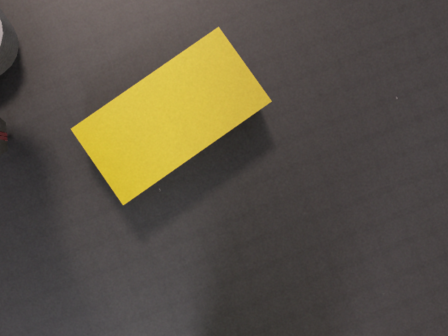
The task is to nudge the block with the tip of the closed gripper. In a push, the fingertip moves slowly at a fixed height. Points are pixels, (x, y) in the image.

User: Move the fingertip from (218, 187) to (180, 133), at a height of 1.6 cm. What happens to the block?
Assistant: It slides along with almost no turn.
